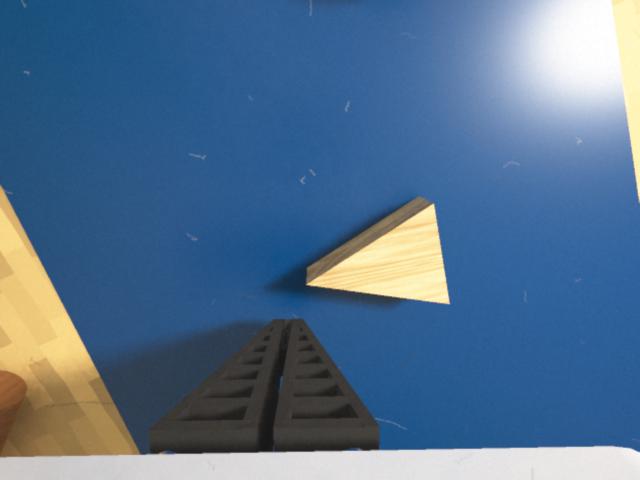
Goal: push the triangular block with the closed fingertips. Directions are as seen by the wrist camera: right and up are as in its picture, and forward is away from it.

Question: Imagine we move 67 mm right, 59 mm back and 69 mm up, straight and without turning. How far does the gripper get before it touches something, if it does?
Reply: All the way

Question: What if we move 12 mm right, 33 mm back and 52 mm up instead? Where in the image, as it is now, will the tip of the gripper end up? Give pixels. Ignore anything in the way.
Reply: (320, 182)
